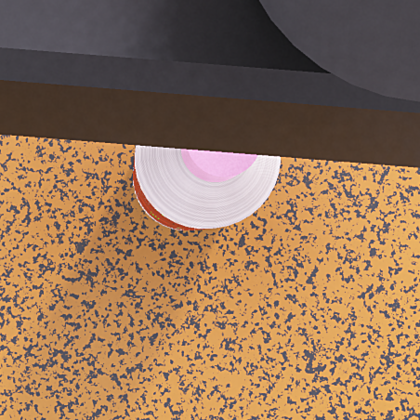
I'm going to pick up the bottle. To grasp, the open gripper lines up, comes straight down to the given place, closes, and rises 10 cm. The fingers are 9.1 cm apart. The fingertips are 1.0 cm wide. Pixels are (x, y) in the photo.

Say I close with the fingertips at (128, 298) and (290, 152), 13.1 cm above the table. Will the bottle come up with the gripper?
No
